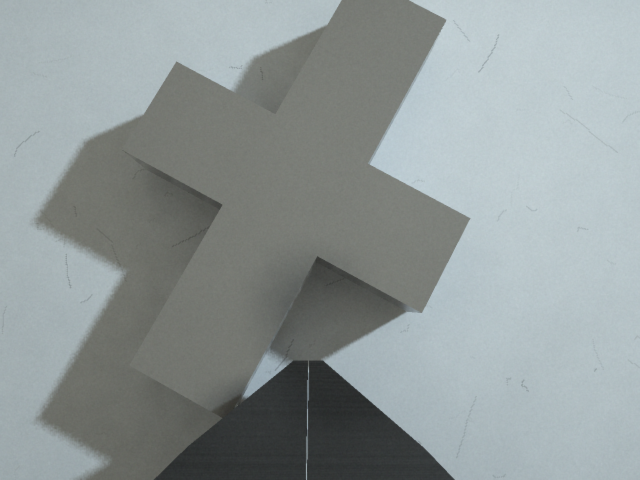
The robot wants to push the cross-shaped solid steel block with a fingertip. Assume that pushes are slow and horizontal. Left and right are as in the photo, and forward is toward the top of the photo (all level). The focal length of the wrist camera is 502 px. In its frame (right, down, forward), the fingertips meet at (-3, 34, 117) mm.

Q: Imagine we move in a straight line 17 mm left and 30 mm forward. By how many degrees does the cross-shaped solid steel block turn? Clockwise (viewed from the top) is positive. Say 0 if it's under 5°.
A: 25

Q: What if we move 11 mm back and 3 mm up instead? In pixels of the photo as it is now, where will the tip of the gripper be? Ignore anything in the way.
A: (307, 439)

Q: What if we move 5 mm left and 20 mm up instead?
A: (283, 401)

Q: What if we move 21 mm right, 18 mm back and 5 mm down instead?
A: (397, 457)

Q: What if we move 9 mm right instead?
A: (345, 384)
